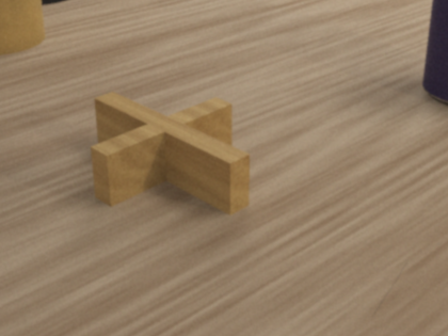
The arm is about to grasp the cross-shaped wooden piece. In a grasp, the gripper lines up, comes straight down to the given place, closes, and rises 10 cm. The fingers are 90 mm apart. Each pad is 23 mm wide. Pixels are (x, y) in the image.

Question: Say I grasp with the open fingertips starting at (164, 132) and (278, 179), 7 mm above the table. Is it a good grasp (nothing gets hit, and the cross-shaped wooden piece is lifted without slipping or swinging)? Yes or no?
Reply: Yes
